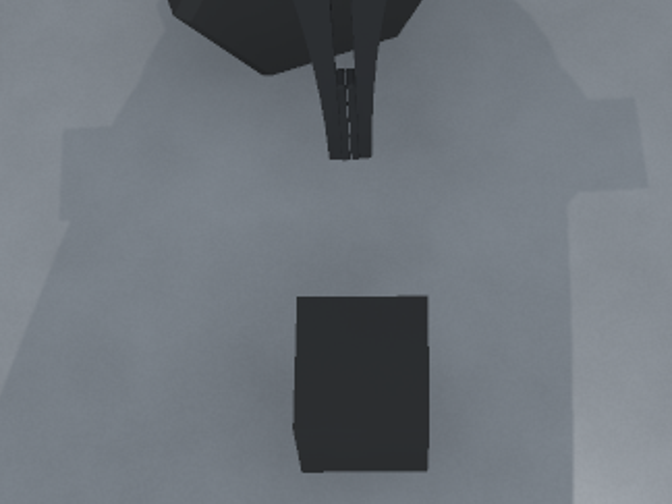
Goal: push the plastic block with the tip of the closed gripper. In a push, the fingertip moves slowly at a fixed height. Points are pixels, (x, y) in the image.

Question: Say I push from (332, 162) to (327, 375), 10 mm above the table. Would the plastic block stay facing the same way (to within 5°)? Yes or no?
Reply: No
